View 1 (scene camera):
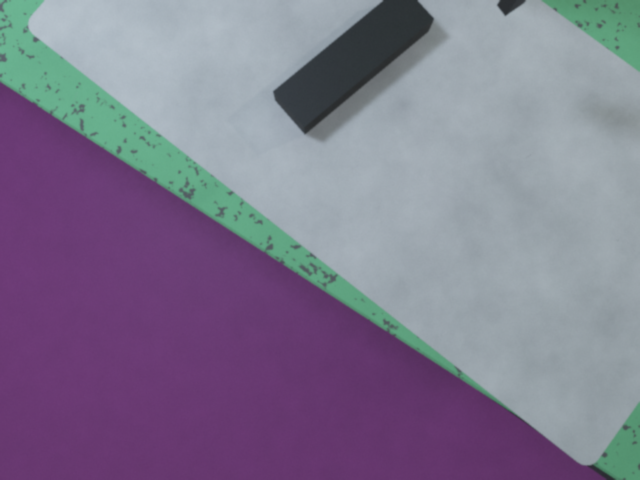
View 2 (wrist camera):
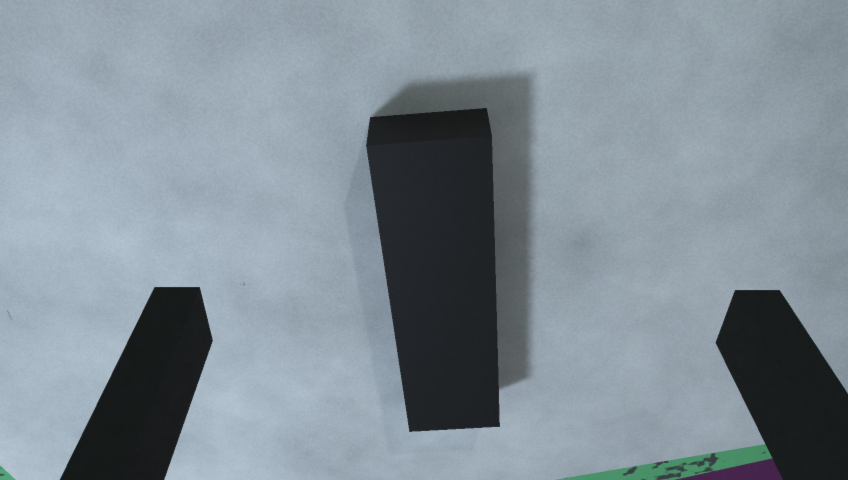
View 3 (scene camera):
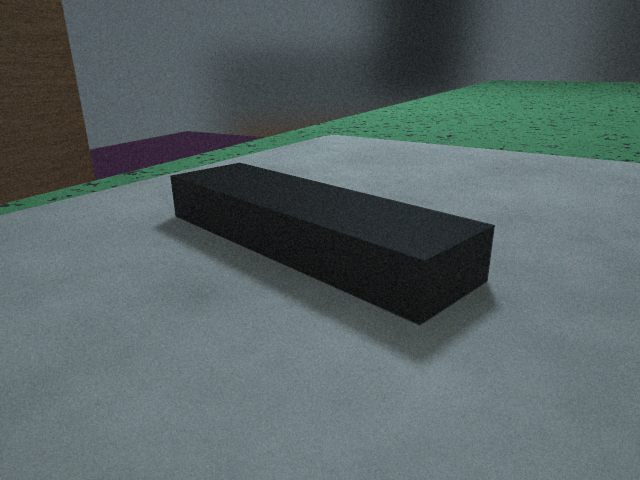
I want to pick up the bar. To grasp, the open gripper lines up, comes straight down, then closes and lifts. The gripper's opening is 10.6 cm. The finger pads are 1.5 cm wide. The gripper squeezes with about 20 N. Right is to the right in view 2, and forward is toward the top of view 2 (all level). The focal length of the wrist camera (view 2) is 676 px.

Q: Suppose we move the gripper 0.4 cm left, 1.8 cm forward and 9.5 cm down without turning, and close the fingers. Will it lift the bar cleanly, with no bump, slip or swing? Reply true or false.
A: false
